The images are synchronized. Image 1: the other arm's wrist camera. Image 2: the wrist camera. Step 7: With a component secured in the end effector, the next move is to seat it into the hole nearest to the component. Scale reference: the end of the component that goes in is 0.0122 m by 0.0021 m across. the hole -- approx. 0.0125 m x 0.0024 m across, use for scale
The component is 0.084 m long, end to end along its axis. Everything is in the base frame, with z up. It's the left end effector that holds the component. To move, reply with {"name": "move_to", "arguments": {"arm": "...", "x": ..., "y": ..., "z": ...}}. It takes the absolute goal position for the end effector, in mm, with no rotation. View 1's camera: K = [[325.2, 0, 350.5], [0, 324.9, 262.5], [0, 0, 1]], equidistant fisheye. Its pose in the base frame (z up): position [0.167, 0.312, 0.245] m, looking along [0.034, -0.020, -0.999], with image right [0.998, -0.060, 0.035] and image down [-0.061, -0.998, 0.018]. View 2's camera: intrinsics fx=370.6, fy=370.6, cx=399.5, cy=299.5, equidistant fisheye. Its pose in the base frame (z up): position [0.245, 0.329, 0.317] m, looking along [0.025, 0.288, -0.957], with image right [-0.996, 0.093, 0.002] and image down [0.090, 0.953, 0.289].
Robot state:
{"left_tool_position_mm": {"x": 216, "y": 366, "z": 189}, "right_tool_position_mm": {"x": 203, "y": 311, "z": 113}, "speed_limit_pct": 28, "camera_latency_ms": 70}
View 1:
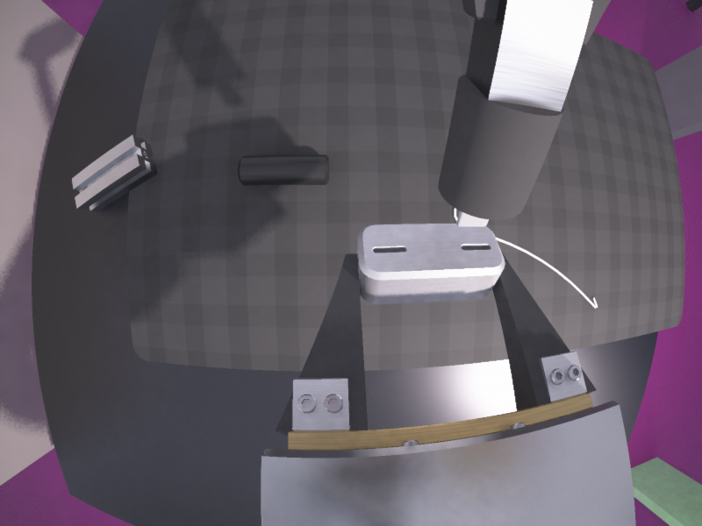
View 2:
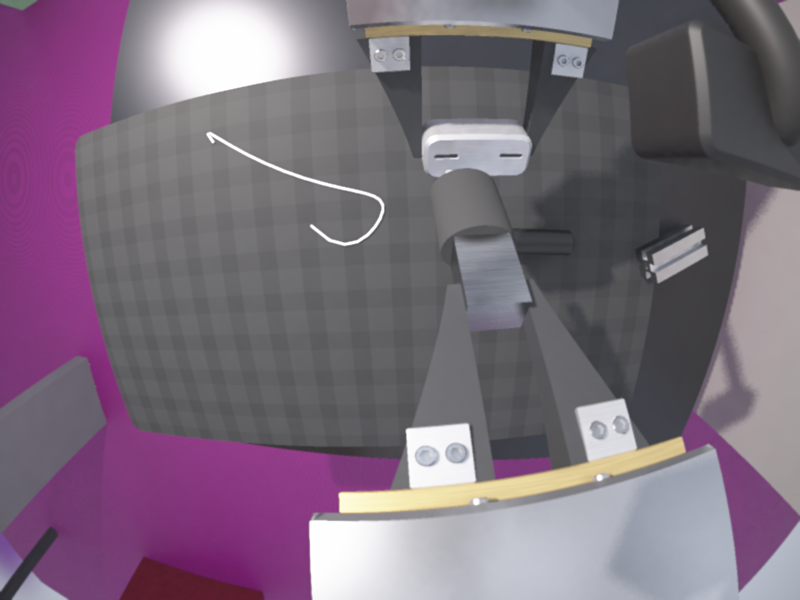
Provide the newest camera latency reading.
70 ms
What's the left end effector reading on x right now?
216 mm
